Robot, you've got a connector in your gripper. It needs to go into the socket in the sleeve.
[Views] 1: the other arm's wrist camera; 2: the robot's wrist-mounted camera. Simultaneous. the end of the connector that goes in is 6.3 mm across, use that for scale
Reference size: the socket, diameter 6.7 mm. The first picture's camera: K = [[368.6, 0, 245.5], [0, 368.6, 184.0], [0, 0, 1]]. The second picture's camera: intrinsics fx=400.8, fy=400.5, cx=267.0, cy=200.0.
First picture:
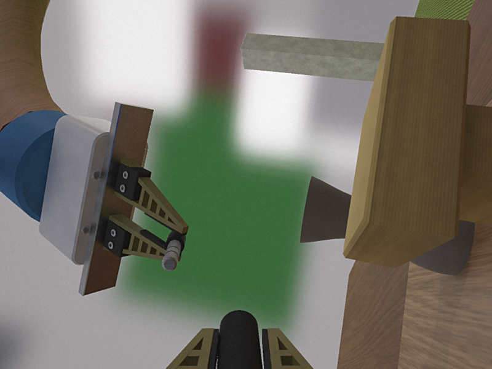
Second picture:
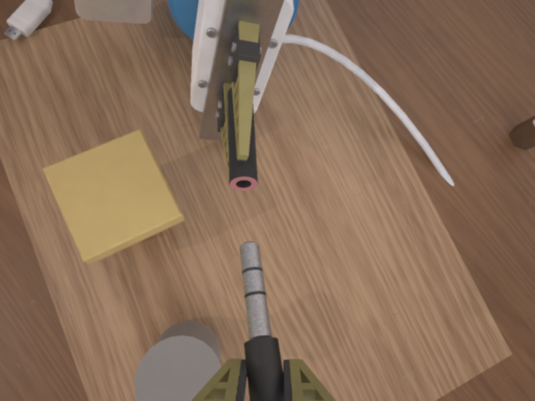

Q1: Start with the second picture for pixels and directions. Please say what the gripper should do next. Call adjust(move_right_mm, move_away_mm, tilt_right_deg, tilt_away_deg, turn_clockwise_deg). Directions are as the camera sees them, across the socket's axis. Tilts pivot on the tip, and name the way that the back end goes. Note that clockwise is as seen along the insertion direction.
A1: adjust(-1.0, 29.5, -4, 4, 0)
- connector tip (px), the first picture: (169,264)
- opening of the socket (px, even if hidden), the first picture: (238,327)
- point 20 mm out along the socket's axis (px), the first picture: (238,298)
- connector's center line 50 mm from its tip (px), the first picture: (177,235)
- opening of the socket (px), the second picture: (243,183)
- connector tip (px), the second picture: (248,244)
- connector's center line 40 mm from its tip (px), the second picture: (265,380)
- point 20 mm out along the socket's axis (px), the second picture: (245,226)
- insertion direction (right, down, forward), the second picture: [-0.06, -0.88, 0.47]
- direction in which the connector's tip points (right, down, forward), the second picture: [-0.14, -0.84, 0.52]
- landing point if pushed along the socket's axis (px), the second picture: (244,142)
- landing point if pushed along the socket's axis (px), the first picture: (147,311)
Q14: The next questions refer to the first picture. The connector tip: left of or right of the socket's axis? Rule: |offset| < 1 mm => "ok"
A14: left
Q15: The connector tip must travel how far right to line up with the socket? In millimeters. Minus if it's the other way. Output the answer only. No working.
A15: 30
